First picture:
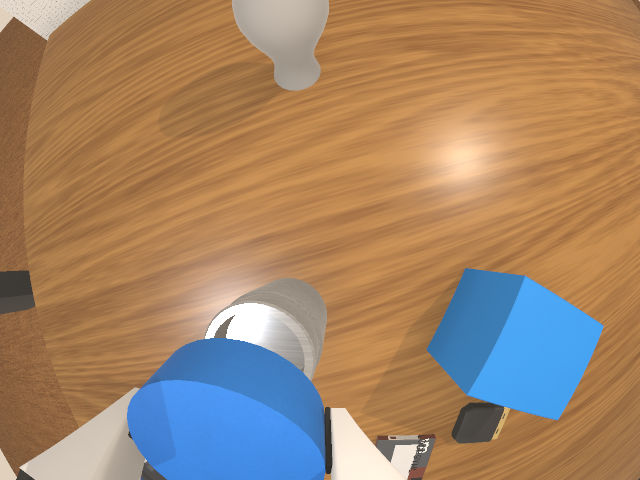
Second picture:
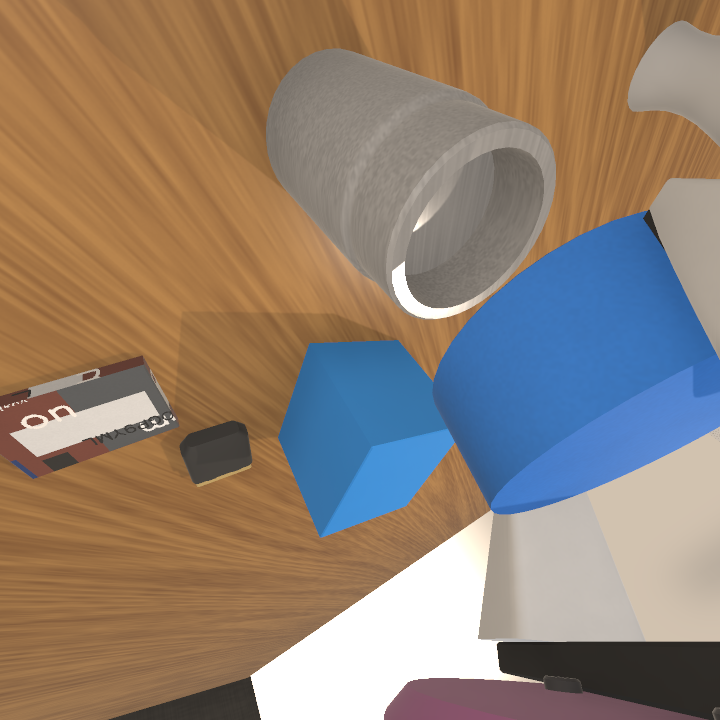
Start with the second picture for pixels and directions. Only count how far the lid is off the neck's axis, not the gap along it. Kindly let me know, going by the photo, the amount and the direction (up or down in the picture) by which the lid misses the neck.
Down, 5.9 mm

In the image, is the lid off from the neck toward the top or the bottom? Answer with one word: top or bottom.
bottom

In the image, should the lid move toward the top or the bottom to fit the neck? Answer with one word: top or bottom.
top

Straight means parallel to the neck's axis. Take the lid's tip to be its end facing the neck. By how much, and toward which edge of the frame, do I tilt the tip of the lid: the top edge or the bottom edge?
9° toward the bottom edge

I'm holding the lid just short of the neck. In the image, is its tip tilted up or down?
Up

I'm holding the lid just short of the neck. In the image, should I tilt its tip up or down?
Down

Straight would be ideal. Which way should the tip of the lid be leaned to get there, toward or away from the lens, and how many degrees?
Toward the lens, 5°

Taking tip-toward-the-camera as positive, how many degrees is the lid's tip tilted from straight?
-5 degrees

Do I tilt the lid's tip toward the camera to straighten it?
Yes.

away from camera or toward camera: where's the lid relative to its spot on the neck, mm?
toward camera, 2.2 mm

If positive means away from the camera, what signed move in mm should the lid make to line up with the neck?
+2.2 mm
